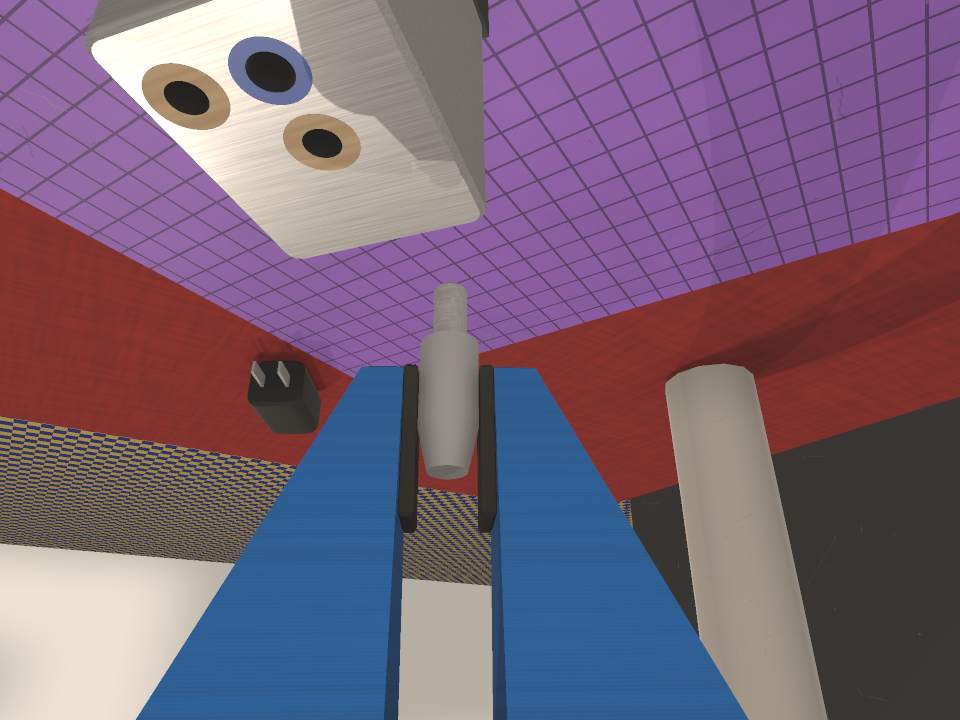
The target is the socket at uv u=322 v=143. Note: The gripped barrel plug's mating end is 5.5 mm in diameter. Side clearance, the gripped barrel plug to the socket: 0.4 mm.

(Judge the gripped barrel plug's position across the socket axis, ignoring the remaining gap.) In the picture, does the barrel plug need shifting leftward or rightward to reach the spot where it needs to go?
It needs shifting leftward.

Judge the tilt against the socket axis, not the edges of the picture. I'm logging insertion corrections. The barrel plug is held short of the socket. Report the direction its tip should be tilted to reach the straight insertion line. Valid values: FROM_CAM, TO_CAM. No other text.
TO_CAM

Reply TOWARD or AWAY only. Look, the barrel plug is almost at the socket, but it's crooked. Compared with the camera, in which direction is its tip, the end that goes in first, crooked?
AWAY

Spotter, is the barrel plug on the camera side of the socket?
No

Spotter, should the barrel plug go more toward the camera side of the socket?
Yes
